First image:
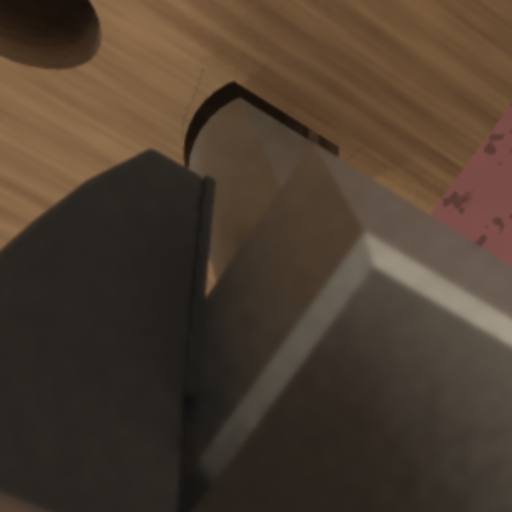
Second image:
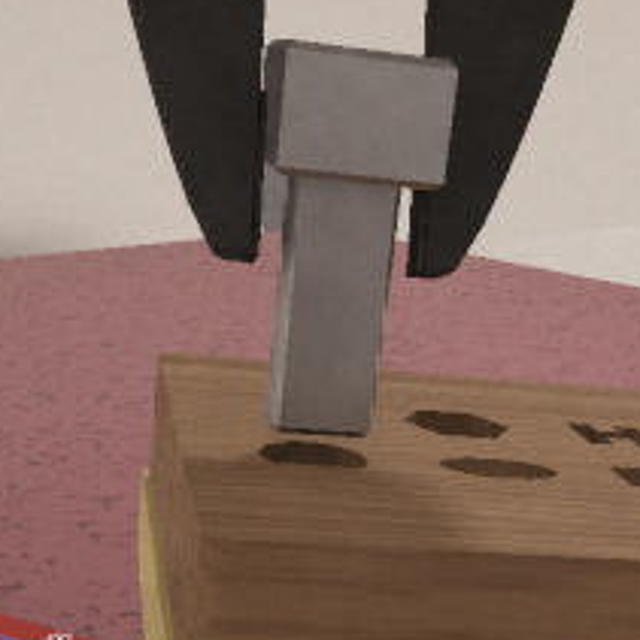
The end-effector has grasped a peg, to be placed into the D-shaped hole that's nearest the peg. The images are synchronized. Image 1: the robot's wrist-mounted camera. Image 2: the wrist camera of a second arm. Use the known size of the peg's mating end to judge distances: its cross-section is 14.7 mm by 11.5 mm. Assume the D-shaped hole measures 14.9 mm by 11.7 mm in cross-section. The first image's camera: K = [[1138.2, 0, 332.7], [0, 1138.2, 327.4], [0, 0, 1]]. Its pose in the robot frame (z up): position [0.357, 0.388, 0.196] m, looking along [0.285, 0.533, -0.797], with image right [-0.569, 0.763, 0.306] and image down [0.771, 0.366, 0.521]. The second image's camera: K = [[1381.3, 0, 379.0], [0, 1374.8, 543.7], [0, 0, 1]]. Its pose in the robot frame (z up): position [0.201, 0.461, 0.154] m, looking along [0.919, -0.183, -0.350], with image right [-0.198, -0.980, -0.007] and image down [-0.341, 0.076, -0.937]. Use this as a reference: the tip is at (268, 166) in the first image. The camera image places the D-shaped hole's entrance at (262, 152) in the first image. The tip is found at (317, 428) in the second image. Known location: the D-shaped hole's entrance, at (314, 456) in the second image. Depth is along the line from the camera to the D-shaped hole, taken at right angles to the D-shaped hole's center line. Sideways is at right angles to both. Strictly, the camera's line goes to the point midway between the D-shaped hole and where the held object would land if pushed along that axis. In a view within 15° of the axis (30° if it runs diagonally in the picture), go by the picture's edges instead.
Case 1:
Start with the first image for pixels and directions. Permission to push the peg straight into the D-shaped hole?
Yes. It's lined up and straight, so guide it straight in.
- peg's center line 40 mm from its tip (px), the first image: (370, 393)
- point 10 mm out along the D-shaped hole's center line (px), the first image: (279, 190)
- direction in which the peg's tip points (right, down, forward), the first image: [-0.21, -0.47, 0.86]
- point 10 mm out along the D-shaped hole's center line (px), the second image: (322, 385)
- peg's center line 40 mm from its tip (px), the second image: (351, 122)
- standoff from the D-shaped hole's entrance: 3.9 mm
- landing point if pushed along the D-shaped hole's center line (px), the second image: (314, 456)
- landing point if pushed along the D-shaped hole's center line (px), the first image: (261, 151)
